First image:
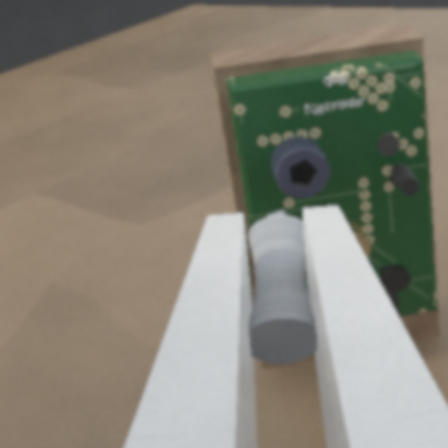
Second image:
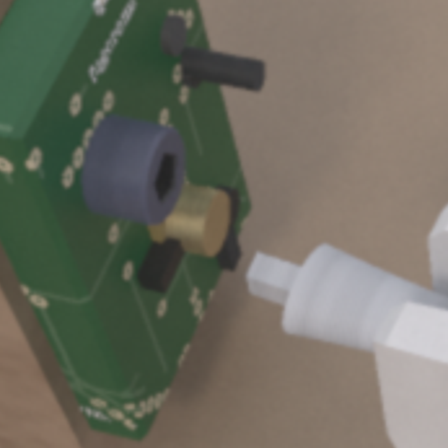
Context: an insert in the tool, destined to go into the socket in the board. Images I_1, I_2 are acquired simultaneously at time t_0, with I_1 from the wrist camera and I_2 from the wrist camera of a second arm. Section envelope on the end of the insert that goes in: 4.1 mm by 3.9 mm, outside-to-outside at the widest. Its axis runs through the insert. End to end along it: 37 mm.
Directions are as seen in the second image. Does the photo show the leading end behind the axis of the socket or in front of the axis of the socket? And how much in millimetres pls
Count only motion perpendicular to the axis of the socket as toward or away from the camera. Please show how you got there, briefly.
The second image: leading end at (256, 271), socket at (166, 177)
The first image: leading end at (279, 221), socket at (303, 173)
Let g be the gap along the axis, d the offset away from the second image's camera, and s the offset downward in the second image
s ≈ 6.8 mm
In the second image it looks 9.7 mm out along the axis: 0.92 g + 0.39 d - 0.01 s = 9.7
In the first image it looks 5.6 mm out along the axis: 0.37 g + 0.88 d + 0.3 s = 5.6
Solving: g = 10.8 mm, d = -0.5 mm
So: In front, 0.5 mm
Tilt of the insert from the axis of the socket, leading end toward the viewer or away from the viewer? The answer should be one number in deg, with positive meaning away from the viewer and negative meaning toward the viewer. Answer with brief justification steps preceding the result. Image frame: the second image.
If it were straight, the insert would be seen about 71° from end-on
It's seen about 68° from end-on
Its tail end leans 71 - 68 = 3° toward the viewer, so its leading end points away from the viewer
So: 3
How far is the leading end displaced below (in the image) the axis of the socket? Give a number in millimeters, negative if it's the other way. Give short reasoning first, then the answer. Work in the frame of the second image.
Leading end at (256, 271), socket at (166, 177)
Gap along the axis ≈ 10.8 mm
Pushed straight in, it lands at (150, 247)
Its miss has a component of 72.3 px toward the bottom of the picture
Scale that way ≈ 10.58 px/mm
Offset = 72.3 / 10.58 = 6.8 mm
So: 6.8
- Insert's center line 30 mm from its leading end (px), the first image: (281, 313)
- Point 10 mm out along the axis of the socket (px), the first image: (312, 194)
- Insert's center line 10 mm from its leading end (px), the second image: (352, 303)
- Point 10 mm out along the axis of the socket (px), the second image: (264, 198)
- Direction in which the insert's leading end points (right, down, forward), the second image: [-0.92, -0.32, 0.23]
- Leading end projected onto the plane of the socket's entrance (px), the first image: (271, 197)
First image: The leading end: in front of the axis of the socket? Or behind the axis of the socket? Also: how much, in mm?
Behind, 2.1 mm
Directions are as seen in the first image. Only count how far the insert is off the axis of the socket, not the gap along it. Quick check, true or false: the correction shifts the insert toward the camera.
True
